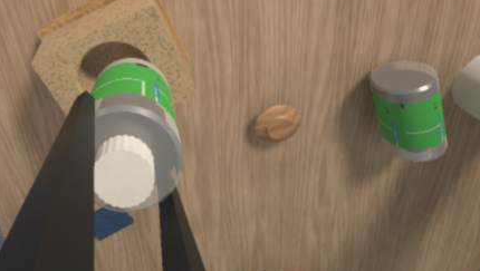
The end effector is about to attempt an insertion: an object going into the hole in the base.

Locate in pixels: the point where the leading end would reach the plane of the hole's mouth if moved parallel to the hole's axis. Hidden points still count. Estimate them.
(129, 66)
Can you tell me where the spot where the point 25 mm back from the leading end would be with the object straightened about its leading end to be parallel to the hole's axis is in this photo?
(133, 117)
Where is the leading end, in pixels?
(131, 94)
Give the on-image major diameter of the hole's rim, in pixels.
73
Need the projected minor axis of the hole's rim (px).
63
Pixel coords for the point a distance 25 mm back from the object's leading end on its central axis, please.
(129, 108)
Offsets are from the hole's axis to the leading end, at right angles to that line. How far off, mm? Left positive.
-11 mm
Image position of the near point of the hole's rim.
(113, 43)
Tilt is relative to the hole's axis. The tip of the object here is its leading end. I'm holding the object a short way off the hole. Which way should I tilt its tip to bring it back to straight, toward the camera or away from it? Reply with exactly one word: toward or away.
toward
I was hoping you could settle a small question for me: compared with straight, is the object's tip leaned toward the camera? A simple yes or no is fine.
No
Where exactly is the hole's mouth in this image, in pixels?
(114, 77)
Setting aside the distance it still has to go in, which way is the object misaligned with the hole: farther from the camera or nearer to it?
Nearer
